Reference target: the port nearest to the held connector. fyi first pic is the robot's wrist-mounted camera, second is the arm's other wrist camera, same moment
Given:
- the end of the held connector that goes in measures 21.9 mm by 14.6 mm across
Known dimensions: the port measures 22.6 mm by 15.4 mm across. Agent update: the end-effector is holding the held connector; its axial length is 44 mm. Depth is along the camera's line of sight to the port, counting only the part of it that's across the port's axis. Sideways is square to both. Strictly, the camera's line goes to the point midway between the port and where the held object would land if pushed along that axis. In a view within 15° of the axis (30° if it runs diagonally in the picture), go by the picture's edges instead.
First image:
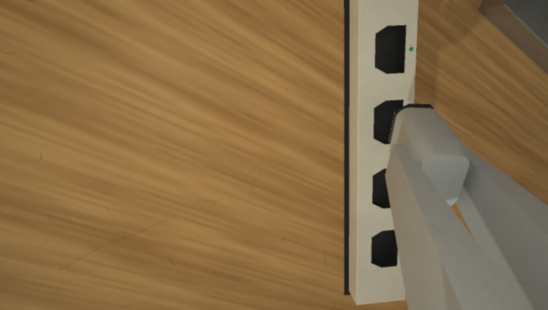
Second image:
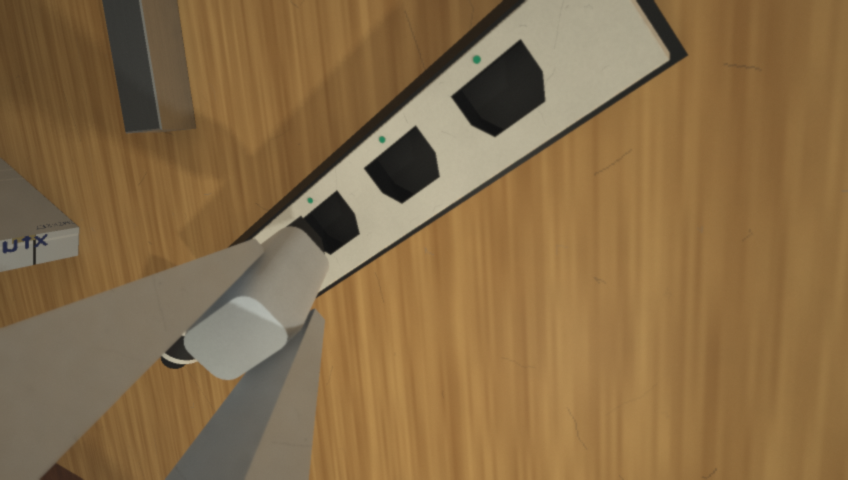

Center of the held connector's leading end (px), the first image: [407, 126]
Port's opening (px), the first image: [388, 122]
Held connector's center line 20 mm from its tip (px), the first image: [420, 148]
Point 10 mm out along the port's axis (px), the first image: [397, 125]
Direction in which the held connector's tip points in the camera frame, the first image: [0.09, -0.52, 0.85]
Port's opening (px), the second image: [330, 226]
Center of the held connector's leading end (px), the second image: [290, 254]
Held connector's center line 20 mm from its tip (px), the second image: [269, 287]
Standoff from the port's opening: 20 mm
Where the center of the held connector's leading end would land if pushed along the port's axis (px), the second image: [328, 227]
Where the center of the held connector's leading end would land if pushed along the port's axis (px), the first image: [388, 120]
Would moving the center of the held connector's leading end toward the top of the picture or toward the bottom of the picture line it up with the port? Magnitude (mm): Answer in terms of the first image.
Down, 1 mm
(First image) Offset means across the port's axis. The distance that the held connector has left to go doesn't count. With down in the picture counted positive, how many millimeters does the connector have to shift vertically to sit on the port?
1 mm
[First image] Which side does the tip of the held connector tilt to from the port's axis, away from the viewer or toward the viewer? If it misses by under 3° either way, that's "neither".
Away
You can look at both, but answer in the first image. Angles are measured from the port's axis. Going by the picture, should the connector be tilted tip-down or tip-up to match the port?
tip-down
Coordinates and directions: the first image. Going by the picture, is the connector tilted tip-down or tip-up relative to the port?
tip-up
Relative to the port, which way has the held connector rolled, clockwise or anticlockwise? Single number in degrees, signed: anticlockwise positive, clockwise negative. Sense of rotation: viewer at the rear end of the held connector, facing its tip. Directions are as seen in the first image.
-2.7
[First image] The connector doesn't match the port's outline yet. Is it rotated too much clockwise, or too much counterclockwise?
It's rotated too much clockwise.
